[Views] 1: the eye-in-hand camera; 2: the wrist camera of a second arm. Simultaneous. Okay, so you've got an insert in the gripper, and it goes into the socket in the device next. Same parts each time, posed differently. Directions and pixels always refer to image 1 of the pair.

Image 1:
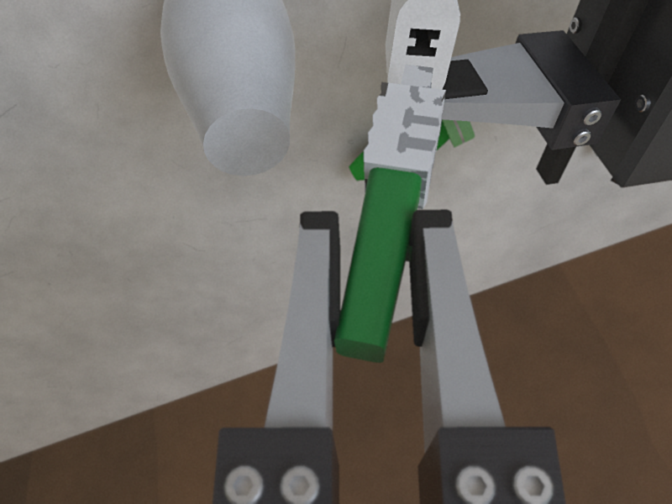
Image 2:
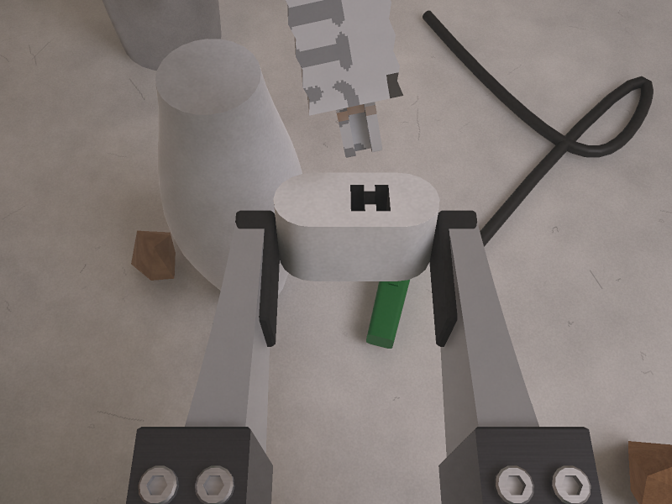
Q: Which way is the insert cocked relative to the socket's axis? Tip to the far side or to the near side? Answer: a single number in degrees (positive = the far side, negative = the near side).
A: -7.4
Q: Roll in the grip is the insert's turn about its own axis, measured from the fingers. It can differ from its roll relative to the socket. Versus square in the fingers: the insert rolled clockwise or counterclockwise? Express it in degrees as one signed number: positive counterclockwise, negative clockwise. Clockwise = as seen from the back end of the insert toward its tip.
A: +1.1
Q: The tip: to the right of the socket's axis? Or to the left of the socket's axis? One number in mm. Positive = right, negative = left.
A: -2.1
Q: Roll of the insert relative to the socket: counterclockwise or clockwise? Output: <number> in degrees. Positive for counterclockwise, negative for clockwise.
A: +5.5
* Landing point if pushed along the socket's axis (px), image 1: [415, 48]
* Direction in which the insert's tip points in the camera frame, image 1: [0.22, -0.86, 0.46]

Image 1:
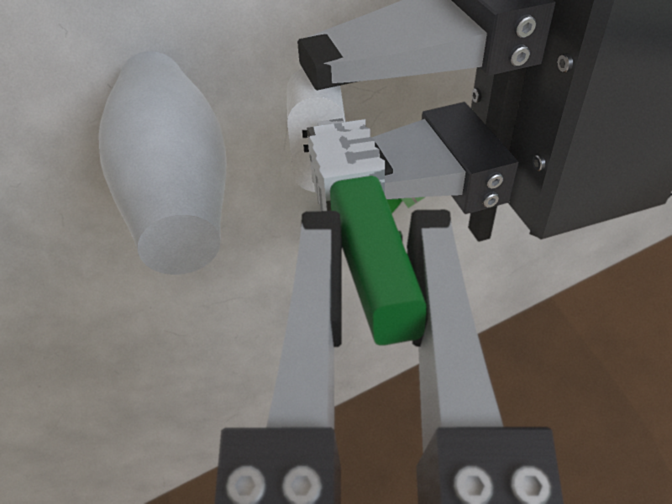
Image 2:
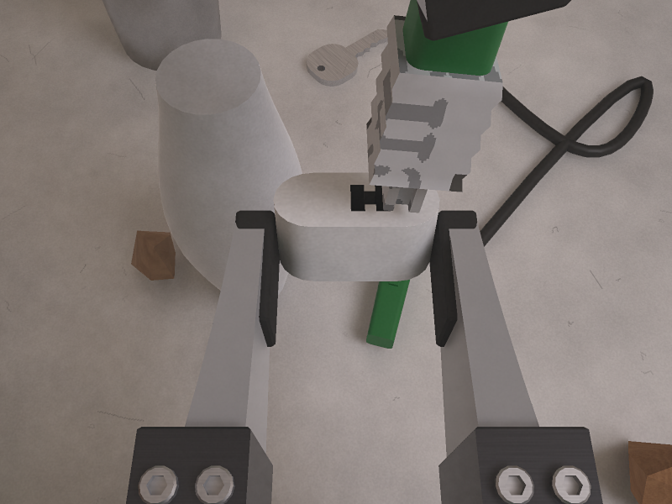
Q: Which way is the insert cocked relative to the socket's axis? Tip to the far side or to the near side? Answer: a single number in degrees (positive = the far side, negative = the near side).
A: +6.5
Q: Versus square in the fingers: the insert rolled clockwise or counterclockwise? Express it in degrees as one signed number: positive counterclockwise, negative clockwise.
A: +1.6
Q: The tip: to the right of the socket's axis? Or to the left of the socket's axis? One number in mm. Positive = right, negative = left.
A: +4.0
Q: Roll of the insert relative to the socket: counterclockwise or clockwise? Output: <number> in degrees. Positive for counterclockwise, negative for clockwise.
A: +0.5
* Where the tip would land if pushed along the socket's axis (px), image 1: [329, 123]
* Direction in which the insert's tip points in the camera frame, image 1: [-0.18, -0.63, 0.76]

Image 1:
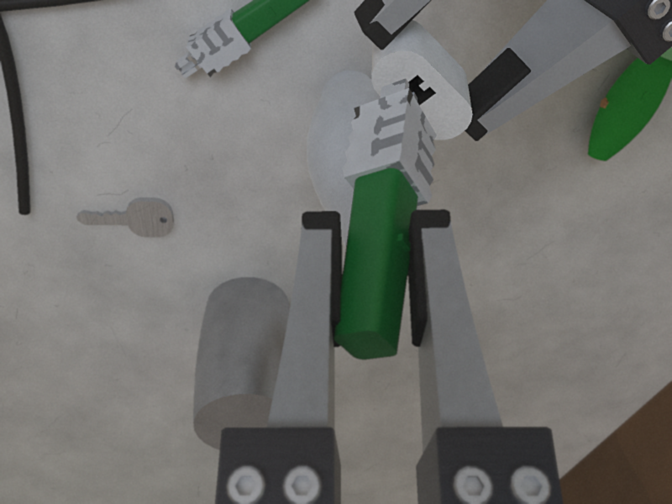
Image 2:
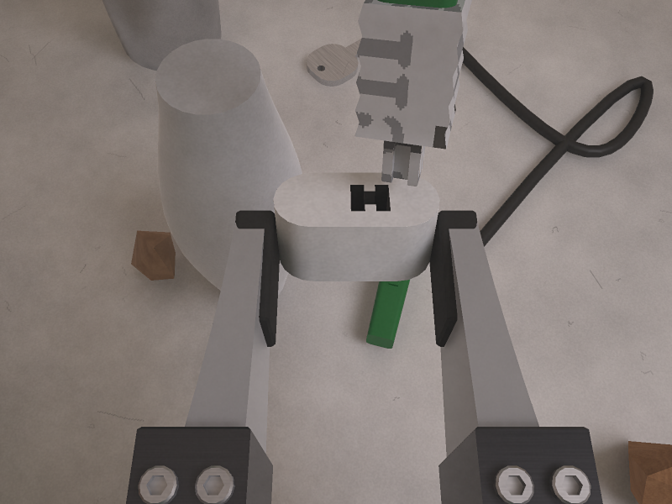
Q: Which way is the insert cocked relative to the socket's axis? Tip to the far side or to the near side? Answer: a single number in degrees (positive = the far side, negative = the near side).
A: -4.4
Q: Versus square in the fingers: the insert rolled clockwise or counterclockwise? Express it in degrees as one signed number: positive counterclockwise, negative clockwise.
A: +29.2
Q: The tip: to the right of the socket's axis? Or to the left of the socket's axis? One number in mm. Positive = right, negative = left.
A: -4.1
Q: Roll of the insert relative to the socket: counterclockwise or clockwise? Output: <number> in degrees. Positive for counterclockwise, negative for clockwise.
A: -15.1
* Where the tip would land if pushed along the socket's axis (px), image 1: [399, 79]
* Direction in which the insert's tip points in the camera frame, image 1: [0.15, -0.81, 0.57]

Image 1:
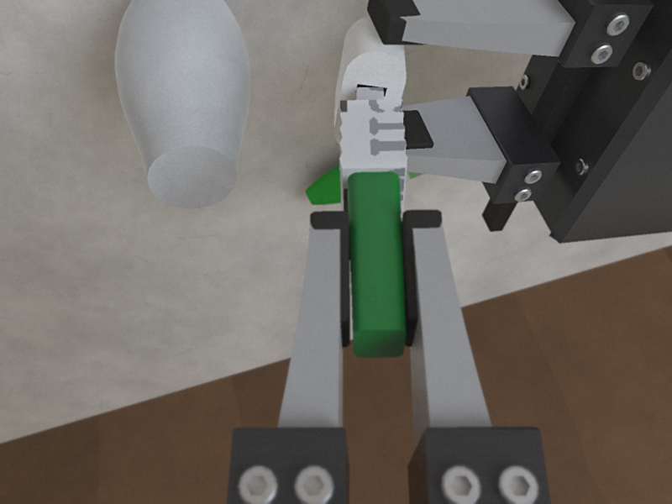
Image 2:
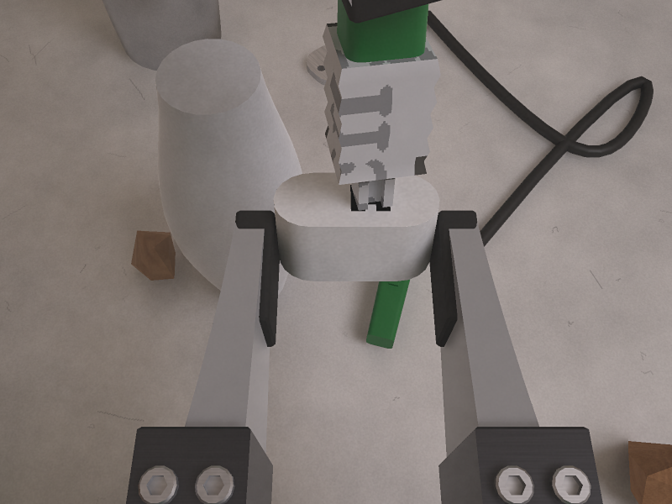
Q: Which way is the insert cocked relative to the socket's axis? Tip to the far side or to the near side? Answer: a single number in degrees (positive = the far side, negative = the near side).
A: -0.4
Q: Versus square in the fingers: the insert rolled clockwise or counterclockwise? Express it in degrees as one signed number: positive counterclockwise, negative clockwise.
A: 0.0
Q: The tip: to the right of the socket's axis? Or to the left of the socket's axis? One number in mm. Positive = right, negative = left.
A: +0.1
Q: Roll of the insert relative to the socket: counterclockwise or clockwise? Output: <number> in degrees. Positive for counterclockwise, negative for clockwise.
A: +10.2
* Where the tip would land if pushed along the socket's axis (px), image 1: [369, 97]
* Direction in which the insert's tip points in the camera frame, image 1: [0.01, -0.79, 0.62]

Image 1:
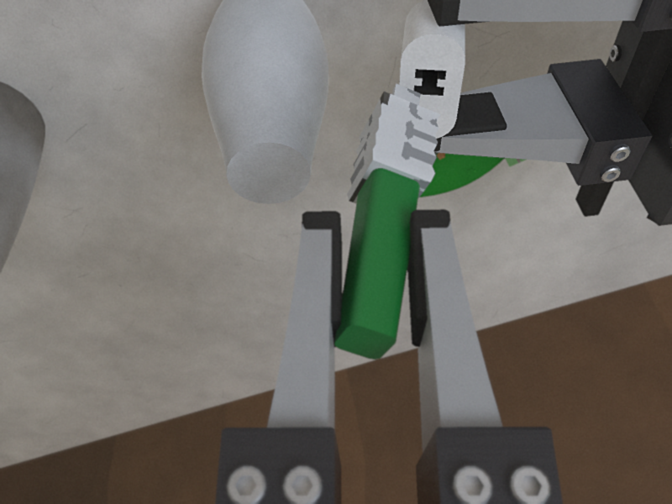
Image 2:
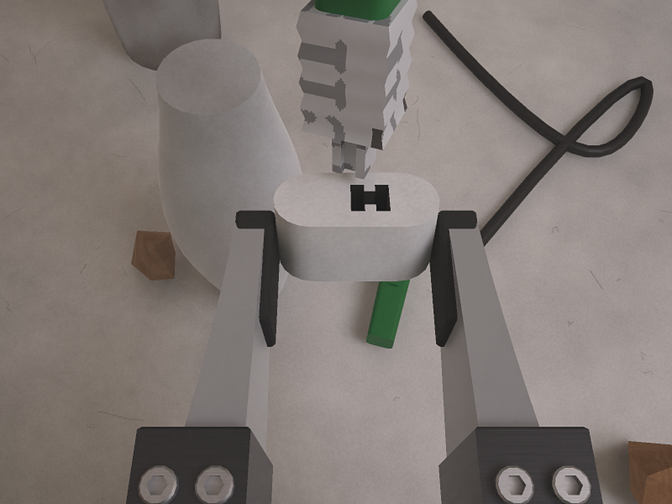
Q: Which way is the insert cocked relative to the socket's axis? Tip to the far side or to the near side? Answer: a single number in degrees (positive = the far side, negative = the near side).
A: +0.1
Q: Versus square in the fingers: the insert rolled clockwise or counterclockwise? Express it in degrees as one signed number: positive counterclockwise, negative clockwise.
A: -21.8
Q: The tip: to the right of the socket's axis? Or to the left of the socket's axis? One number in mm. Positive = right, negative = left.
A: -6.4
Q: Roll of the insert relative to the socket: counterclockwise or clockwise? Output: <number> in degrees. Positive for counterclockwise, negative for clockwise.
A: -21.8
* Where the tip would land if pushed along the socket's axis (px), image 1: [403, 91]
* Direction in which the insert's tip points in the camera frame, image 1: [0.16, -0.78, 0.60]
